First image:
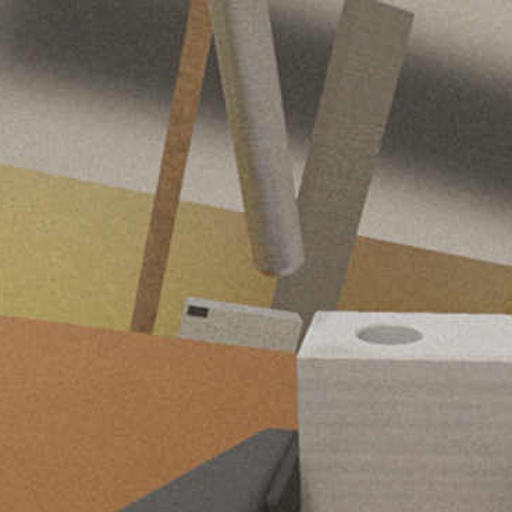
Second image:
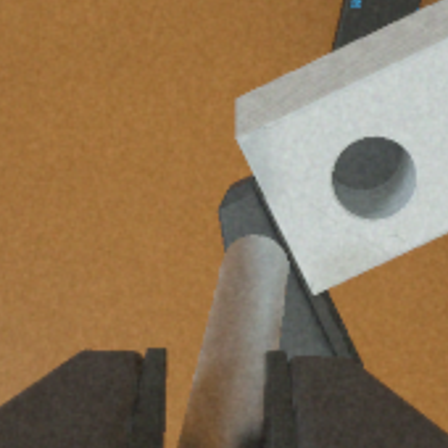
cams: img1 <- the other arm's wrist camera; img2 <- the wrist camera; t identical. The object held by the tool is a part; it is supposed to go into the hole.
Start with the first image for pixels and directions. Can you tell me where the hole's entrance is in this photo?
[390, 333]

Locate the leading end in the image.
[280, 271]

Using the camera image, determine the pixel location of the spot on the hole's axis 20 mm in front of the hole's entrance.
[391, 168]

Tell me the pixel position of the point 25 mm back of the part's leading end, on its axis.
[245, 50]

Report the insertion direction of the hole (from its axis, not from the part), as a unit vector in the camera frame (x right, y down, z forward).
[-0.02, 0.95, 0.31]

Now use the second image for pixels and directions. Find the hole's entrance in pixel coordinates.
[374, 178]

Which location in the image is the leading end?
[256, 262]

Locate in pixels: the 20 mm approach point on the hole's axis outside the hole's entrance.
[396, 227]

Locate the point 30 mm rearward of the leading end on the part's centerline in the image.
[230, 402]

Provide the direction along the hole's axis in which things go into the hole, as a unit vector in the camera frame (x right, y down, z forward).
[0.00, -0.18, 0.98]

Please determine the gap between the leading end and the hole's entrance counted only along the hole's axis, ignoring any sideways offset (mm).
7.7 mm

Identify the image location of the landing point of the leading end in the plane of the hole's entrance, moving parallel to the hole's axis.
[254, 242]

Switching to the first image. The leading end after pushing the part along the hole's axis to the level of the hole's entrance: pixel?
[282, 332]

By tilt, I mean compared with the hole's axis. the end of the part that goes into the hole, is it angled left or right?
right

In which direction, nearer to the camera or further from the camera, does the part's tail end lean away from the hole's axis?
Nearer

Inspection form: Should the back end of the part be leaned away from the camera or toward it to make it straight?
The back end should be leaned 2° away from the camera.

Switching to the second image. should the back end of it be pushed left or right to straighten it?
right

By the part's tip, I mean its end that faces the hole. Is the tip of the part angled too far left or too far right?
Too far right

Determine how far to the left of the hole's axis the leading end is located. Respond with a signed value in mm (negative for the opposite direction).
11.6
